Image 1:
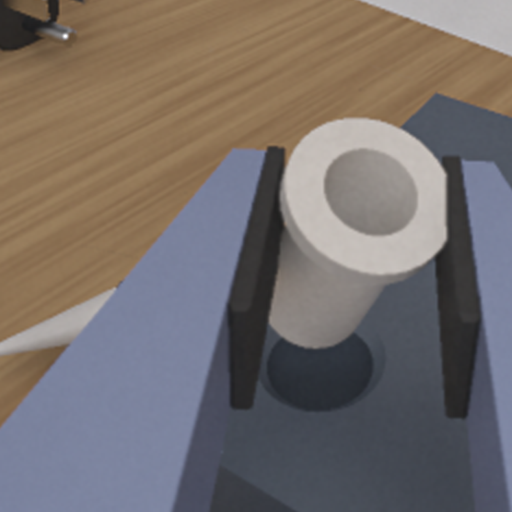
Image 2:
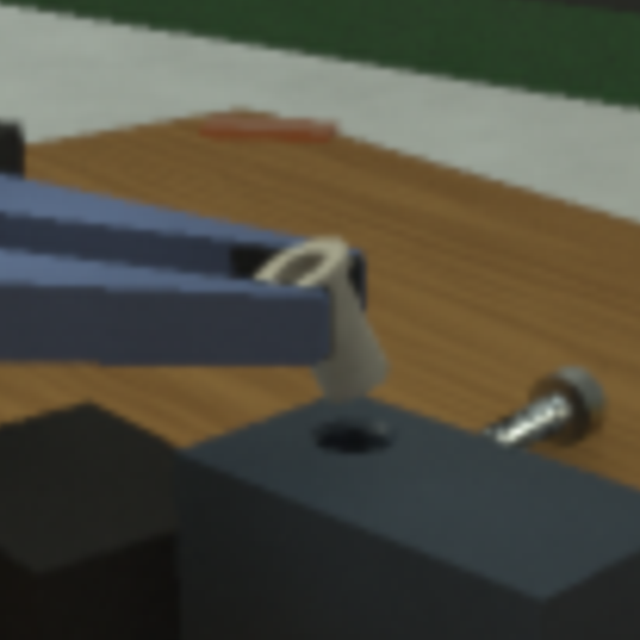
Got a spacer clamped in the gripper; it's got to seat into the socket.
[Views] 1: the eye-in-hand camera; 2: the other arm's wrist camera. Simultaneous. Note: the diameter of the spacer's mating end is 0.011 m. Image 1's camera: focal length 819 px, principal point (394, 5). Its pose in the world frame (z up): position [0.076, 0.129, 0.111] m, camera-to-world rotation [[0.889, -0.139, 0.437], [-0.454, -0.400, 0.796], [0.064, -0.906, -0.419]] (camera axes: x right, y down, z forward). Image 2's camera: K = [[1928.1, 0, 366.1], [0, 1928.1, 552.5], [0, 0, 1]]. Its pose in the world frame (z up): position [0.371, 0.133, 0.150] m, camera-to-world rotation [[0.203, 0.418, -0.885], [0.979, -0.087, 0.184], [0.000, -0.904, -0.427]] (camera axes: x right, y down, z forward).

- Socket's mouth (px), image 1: (320, 355)
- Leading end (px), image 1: (313, 293)
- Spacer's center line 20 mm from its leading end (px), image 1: (369, 195)
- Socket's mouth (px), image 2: (354, 435)
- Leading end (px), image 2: (356, 380)
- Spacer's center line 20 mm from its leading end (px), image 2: (301, 270)
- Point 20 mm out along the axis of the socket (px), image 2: (354, 310)
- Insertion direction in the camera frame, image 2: [0.00, 0.90, 0.43]
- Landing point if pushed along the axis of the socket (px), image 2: (356, 433)
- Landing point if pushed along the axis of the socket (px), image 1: (311, 354)
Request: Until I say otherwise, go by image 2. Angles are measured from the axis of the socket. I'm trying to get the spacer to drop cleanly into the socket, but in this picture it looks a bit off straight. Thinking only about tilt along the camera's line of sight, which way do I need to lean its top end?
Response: Away from the camera
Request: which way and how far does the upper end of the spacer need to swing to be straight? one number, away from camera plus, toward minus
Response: +9.2°
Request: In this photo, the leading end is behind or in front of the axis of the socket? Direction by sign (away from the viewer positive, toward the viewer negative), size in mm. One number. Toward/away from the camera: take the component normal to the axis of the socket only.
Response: 1
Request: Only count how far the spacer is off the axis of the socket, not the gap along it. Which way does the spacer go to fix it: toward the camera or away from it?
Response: Toward the camera, 1 mm.
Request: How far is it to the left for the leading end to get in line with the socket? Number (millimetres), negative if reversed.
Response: 0
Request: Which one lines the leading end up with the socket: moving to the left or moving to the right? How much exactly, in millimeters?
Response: 0 mm
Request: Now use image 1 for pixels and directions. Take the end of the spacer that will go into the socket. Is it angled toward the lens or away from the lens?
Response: Away from the lens
